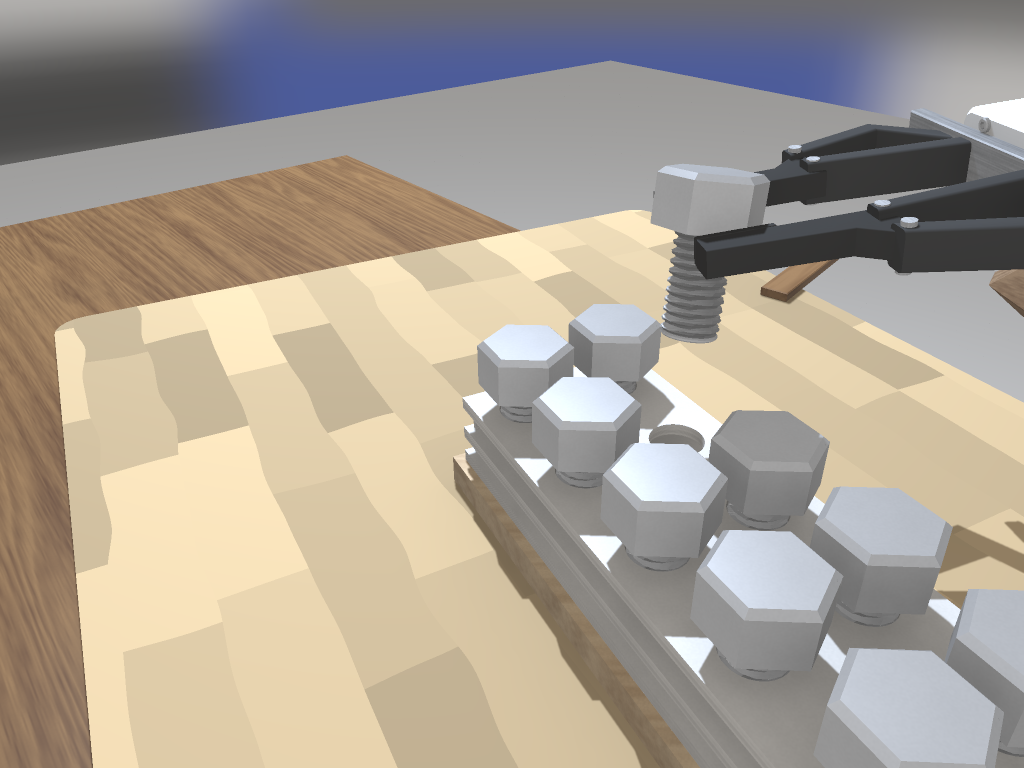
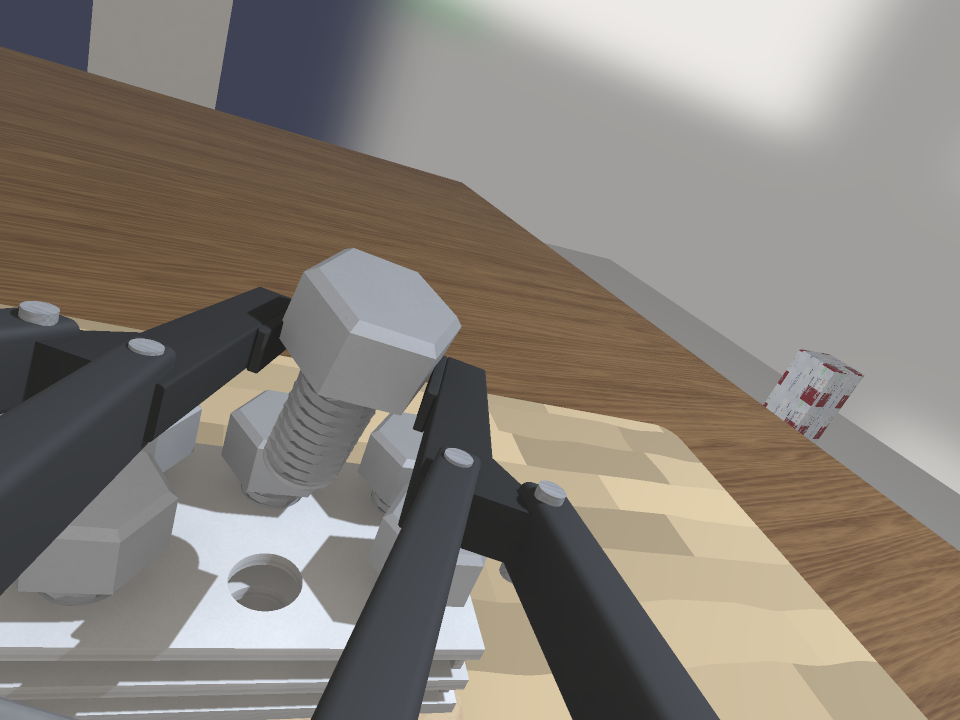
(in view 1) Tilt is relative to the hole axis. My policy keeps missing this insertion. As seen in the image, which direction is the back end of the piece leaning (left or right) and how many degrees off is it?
Right, 3 degrees
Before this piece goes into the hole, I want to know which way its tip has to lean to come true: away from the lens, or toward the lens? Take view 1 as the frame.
Away from the lens
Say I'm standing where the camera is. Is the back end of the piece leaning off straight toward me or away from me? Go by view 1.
Away
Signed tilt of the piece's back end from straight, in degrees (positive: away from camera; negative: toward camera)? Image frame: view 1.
+12°
